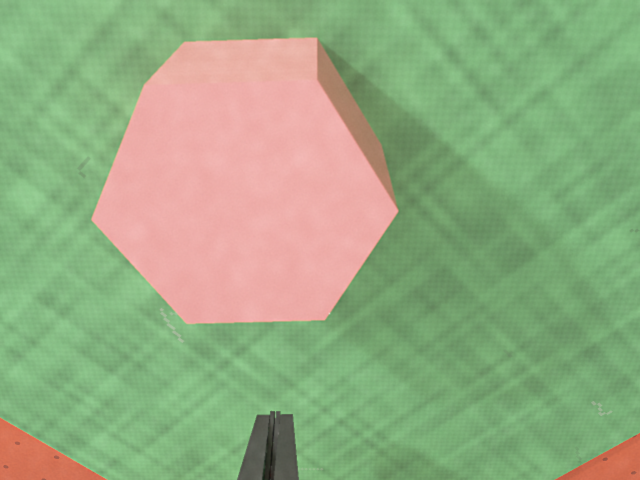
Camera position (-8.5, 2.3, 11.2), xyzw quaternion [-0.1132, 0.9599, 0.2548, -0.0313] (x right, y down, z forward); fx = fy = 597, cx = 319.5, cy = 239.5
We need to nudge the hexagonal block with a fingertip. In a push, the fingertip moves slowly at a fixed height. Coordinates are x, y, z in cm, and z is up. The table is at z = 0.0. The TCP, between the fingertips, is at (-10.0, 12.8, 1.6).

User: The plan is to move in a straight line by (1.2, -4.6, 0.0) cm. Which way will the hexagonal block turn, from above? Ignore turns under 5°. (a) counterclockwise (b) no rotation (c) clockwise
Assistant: b

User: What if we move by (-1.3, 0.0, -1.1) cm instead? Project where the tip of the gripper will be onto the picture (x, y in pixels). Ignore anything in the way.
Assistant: (332, 406)
